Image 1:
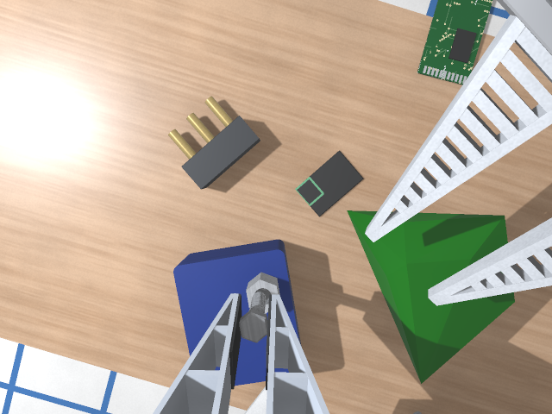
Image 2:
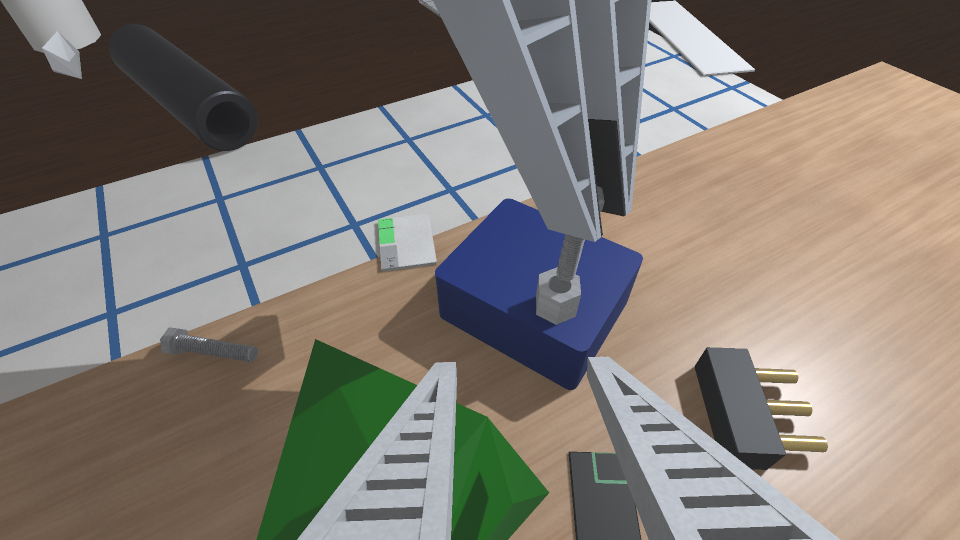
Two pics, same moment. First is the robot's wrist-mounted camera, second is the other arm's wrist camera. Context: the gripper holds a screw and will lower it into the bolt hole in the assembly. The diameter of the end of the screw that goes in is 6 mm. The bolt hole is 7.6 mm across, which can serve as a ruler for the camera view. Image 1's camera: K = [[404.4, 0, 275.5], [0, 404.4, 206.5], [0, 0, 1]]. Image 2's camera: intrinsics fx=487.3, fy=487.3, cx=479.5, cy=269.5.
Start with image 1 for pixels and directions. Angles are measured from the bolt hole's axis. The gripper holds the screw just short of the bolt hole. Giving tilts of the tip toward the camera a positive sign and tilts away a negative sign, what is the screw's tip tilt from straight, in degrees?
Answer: -2.2°
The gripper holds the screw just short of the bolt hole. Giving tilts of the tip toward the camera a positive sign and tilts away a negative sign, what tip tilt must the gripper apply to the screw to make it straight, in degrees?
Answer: +2.2°
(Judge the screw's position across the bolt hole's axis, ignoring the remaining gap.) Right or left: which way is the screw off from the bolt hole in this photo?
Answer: It's off to the left.
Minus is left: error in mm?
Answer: -1.3 mm
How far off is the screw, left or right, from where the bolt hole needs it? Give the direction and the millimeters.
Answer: 1.3 mm left
